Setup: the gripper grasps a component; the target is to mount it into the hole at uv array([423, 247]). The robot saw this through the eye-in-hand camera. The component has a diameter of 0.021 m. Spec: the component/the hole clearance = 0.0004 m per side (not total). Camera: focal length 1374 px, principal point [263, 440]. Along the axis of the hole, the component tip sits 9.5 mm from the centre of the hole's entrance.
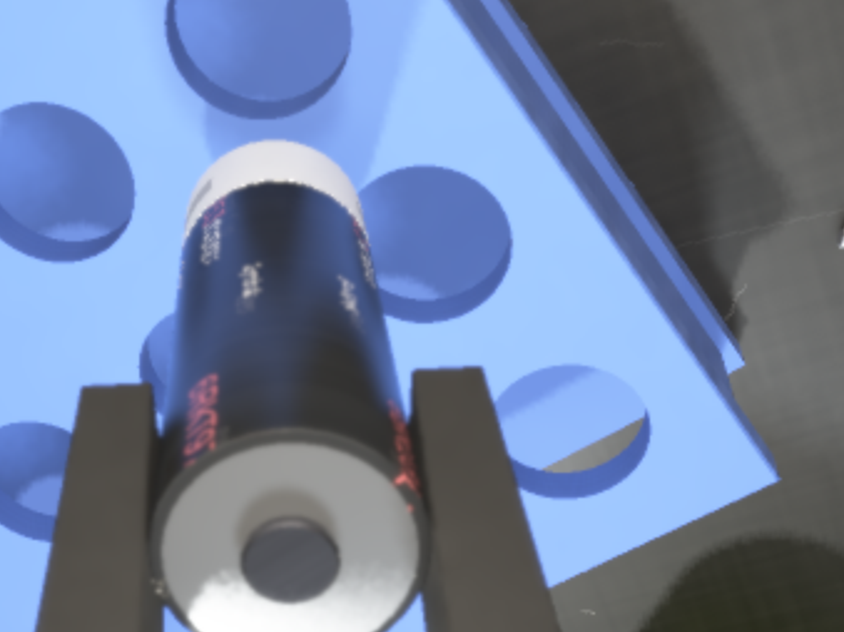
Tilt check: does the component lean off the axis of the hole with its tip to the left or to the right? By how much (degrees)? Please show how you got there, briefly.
Tip at [273, 226]
50 mm back along its center line: [283, 426]
If it were straight, that would be at [204, 472]
The difference has a component of 71.8 px to the right
At about 11.42 px/mm, that's 71.8 / 11.42 = 6.3 mm
Its tail end leans asin(6.3 / 50) = 7° that way, so its tip points to the left
So: 7° left
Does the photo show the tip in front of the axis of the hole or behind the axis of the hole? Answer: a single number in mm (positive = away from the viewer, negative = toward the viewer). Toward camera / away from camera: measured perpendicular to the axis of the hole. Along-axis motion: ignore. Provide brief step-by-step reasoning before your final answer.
Tip at [273, 226], hole at [423, 247]
Gap along the axis ≈ 9.5 mm
Pushed straight in, it lands at [283, 192]
Its miss has a component of 30.4 px toward the viewer
Scale that way ≈ 7.34 px/mm
Offset = 30.4 / 7.34 = 4.1 mm
So: -4.1
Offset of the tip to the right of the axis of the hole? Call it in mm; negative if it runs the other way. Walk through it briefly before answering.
Tip at [273, 226], hole at [423, 247]
Gap along the axis ≈ 9.5 mm
Pushed straight in, it lands at [283, 192]
Its miss has a component of 147.8 px to the left
Scale that way ≈ 8.03 px/mm
Offset = 147.8 / 8.03 = 18.4 mm
So: -18.4
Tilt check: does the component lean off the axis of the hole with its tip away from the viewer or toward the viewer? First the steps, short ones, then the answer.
If it were straight, the component would be seen about 27° from end-on
It's seen about 20° from end-on
Its tail end leans 27 - 20 = 7° toward the viewer, so its tip points away from the viewer
So: away
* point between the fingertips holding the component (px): [284, 434]
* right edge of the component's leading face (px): [361, 237]
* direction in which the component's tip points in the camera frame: [-0.01, -0.48, 0.88]
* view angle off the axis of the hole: 26°
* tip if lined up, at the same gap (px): [421, 282]
